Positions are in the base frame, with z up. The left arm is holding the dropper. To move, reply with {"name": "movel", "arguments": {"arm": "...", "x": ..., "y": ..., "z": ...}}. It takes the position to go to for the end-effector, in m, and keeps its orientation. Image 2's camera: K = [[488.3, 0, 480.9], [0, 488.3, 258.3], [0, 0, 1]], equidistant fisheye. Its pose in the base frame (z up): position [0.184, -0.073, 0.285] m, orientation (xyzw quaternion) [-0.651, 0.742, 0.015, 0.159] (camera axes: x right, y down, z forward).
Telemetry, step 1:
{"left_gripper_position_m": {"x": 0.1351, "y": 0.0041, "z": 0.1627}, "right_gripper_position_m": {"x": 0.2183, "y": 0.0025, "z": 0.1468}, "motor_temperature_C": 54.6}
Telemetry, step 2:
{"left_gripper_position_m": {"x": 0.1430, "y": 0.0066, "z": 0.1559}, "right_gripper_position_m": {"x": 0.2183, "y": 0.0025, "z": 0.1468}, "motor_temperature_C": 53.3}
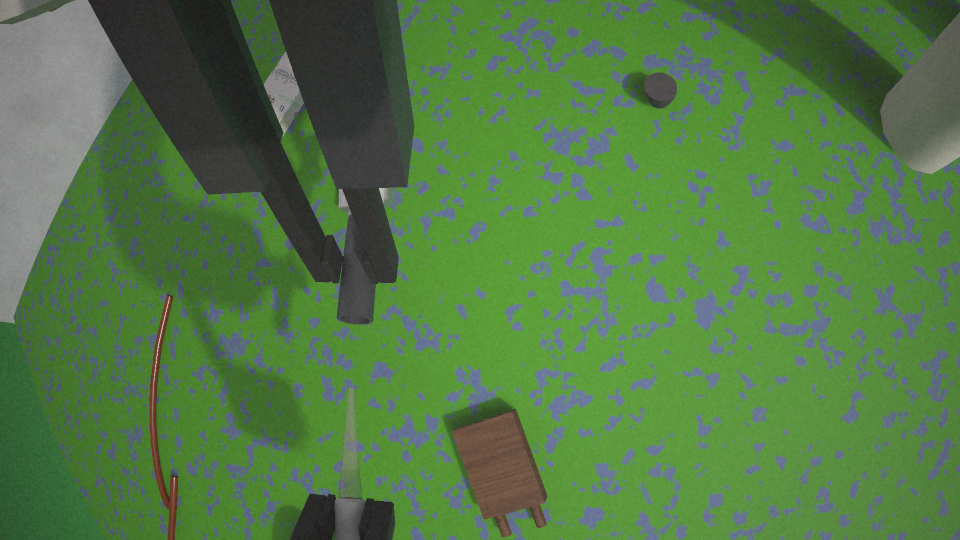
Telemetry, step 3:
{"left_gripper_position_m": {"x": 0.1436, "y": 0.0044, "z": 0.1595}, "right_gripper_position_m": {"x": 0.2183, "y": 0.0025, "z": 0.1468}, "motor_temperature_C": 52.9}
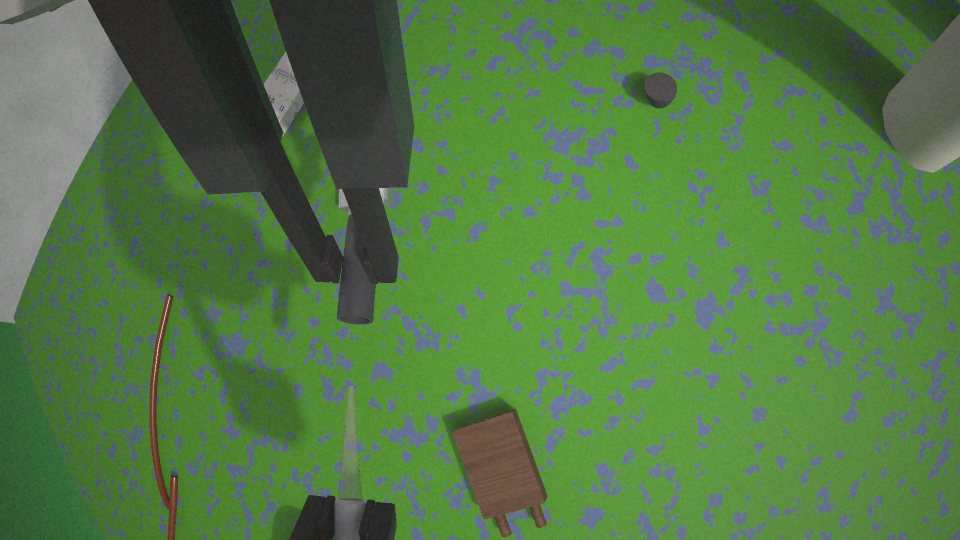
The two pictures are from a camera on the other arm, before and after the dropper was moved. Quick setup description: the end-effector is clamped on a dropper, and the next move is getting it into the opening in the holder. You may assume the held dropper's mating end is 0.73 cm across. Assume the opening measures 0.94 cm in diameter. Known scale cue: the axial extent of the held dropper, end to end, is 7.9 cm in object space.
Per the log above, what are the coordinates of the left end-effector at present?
{"x": 0.1436, "y": 0.0044, "z": 0.1595}
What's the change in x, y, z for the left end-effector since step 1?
{"x": 0.0085, "y": 0.0003, "z": -0.0032}
